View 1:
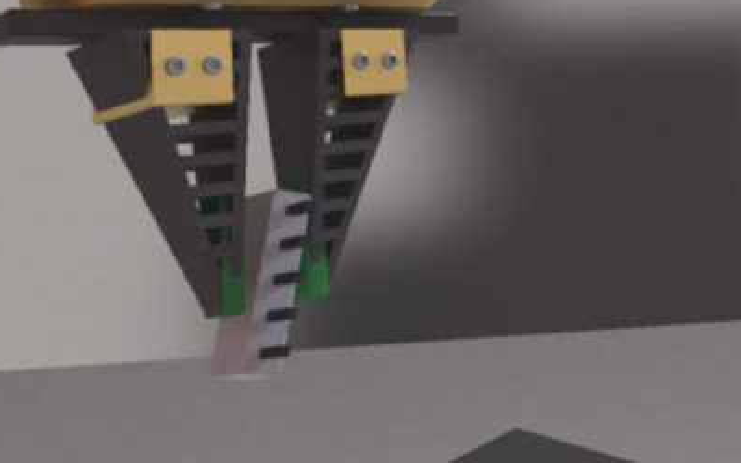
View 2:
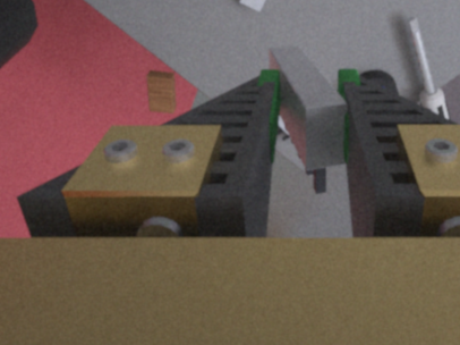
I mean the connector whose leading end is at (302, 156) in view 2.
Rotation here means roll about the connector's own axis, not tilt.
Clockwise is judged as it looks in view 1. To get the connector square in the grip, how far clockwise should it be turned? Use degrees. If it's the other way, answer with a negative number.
-15
